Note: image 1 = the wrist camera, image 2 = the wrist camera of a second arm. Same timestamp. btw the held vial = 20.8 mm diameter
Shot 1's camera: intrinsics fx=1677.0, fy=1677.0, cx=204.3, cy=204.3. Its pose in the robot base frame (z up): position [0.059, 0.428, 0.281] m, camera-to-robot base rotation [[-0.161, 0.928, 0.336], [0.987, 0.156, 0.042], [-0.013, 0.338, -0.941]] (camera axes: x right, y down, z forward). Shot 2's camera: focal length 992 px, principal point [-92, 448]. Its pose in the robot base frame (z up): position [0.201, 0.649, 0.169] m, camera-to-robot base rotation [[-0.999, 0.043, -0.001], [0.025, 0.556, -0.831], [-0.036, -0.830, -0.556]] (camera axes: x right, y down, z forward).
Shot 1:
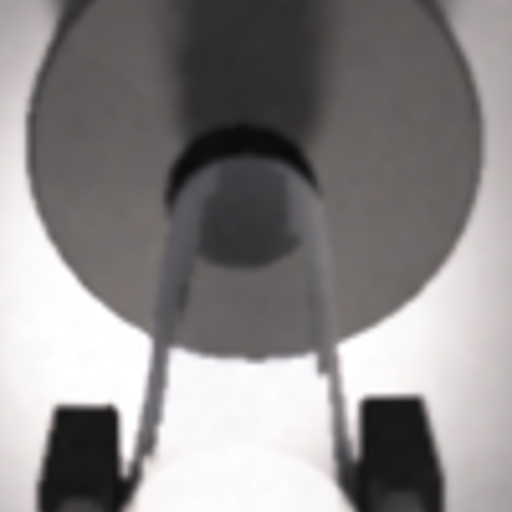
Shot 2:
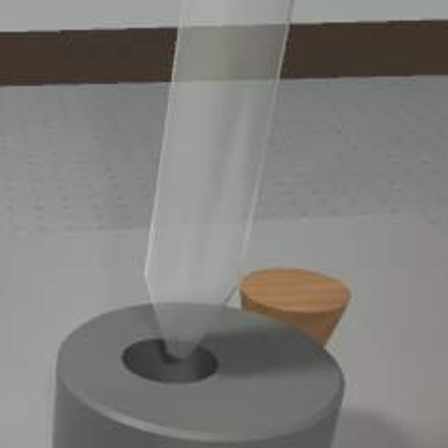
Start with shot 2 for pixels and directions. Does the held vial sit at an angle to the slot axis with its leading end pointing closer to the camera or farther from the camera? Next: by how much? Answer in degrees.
2 deg closer
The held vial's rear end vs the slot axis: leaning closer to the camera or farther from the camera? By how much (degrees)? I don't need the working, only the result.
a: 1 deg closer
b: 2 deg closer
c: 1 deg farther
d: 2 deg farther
d
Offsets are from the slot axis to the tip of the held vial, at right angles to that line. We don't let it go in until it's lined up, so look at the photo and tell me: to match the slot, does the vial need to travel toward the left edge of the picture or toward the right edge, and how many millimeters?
Toward the left edge, 2.0 mm
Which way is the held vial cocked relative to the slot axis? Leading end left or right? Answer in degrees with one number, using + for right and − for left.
-2
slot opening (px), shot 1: [241, 197]
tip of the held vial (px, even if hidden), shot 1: [248, 191]
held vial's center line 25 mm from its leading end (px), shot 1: [247, 248]
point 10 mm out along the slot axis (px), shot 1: [242, 221]
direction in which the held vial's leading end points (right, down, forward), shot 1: [0.03, -0.30, 0.95]
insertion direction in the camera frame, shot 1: [0.01, -0.34, 0.94]
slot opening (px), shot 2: [169, 360]
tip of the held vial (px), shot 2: [179, 352]
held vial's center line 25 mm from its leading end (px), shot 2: [195, 252]
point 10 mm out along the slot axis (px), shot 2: [174, 322]
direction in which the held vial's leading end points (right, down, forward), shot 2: [0.00, 0.84, 0.53]
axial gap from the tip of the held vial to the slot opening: 2.2 mm
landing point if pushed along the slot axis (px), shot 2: [178, 361]
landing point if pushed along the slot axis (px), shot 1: [248, 186]
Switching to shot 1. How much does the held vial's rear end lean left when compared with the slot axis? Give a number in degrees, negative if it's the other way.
1
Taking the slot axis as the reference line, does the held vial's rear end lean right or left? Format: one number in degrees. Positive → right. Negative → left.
-1
